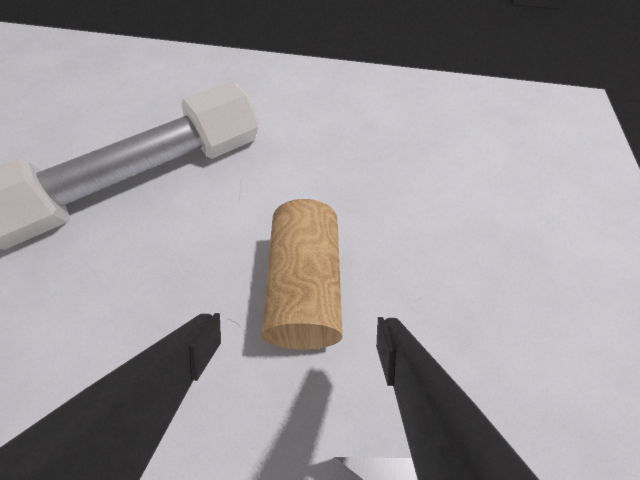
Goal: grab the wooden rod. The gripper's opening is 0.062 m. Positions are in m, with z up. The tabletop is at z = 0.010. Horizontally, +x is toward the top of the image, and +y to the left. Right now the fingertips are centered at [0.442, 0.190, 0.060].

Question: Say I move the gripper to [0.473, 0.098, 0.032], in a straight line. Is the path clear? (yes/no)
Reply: no

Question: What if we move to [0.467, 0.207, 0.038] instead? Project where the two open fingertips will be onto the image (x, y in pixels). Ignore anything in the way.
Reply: [205, 295] and [330, 297]

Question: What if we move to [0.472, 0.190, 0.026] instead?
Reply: [246, 296] and [362, 299]

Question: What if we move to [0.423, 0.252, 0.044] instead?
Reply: [69, 388] and [221, 392]

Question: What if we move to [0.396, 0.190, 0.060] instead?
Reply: [197, 467] and [390, 473]

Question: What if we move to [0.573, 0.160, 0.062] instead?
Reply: [304, 119] and [405, 120]

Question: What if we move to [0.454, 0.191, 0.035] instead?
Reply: [235, 323] and [364, 326]

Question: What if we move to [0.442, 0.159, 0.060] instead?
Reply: [296, 327] and [453, 331]

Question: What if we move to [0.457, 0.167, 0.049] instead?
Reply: [281, 304] and [419, 307]
